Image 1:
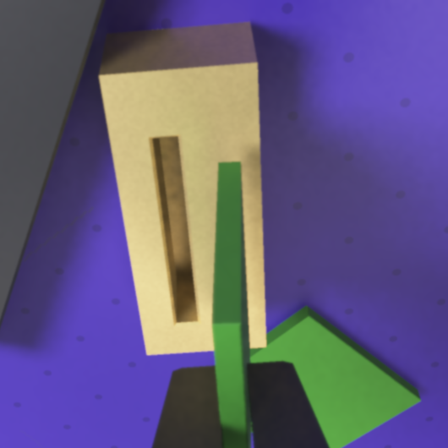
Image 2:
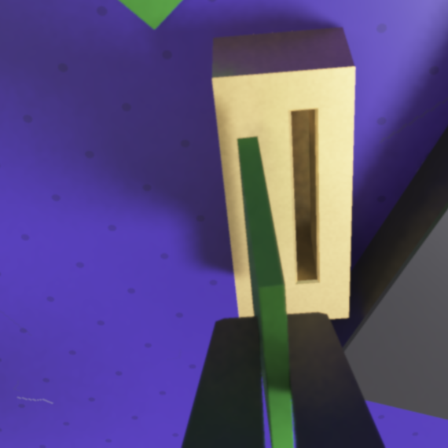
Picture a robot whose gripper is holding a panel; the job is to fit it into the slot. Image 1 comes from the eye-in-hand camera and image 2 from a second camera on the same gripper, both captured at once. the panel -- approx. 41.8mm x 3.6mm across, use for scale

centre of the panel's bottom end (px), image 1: (235, 262)
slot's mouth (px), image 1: (177, 240)
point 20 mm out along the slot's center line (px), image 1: (177, 316)
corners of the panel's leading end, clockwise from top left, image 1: (218, 161), (240, 160), (250, 346), (231, 346)
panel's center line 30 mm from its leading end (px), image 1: (234, 395)
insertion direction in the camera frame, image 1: [-0.02, -0.63, 0.78]
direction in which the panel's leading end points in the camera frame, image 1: [0.05, -0.63, 0.77]
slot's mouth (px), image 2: (305, 204)
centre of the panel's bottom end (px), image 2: (254, 229)
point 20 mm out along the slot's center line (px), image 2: (315, 275)
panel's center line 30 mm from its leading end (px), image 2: (273, 351)
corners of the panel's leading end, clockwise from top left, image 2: (236, 137), (257, 135), (269, 304), (252, 306)
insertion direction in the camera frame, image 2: [-0.02, -0.63, 0.78]
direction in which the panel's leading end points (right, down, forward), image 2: [-0.08, -0.62, 0.78]
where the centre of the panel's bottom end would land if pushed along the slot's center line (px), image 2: (253, 206)
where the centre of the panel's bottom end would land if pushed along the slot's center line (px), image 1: (233, 238)
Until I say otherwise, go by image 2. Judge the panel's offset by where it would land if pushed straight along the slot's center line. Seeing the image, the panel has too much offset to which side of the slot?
The left
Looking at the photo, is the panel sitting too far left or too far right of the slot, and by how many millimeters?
Too far left, 10.2 mm
